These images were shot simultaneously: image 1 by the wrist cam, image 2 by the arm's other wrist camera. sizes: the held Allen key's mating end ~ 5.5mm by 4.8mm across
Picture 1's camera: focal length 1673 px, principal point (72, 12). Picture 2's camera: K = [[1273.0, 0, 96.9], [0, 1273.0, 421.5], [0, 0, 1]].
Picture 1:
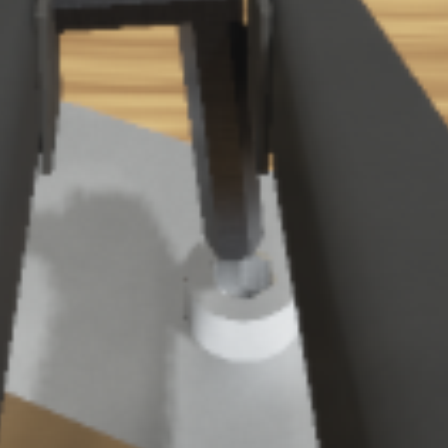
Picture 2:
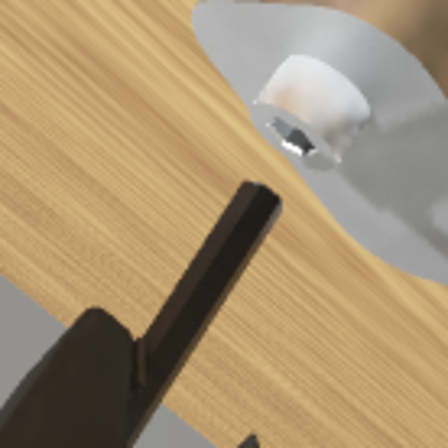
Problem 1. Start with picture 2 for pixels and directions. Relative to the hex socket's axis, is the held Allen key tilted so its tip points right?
No
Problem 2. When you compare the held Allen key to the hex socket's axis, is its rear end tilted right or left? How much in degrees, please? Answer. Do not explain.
3° right
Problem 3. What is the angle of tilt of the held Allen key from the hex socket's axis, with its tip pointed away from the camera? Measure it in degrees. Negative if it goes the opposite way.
+2
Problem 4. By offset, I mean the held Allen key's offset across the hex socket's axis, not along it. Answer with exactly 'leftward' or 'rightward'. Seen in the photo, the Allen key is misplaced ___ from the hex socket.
rightward
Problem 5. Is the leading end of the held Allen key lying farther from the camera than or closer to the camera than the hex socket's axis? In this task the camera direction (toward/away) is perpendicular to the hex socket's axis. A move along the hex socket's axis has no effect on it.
Closer
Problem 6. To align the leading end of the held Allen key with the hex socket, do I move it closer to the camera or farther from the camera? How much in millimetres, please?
2 mm farther
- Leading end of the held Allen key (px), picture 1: (234, 240)
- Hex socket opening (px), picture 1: (243, 272)
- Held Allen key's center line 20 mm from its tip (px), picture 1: (219, 103)
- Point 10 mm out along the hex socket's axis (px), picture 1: (241, 207)
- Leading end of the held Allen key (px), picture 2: (264, 193)
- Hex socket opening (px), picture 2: (291, 137)
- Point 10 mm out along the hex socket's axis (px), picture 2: (240, 208)
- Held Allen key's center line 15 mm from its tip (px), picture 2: (192, 306)
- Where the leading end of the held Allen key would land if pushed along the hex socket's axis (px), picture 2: (304, 139)
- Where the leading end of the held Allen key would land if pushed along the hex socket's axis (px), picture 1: (235, 288)
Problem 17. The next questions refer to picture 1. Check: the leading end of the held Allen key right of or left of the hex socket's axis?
Left
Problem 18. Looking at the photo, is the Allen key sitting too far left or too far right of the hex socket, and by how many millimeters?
Too far left, 1 mm
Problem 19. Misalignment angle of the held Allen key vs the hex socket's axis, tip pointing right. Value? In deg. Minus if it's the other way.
+3
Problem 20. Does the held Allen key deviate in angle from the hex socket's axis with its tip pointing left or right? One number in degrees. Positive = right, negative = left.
+3
